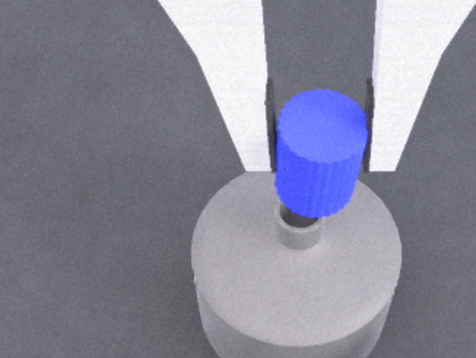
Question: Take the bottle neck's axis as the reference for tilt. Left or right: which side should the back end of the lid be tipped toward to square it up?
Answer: Left

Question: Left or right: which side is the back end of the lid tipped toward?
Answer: Right

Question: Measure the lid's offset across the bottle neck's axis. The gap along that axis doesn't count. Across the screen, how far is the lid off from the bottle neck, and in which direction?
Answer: 3 mm to the right

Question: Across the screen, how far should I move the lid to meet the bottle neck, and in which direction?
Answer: 3 mm to the left

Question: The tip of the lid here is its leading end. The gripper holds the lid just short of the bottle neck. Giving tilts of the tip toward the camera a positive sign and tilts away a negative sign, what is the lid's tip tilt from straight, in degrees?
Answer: -5.0°

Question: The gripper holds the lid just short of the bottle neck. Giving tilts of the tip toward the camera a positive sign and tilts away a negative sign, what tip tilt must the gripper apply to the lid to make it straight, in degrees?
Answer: +5.0°

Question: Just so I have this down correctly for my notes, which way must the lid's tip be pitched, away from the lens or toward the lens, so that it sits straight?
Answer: Toward
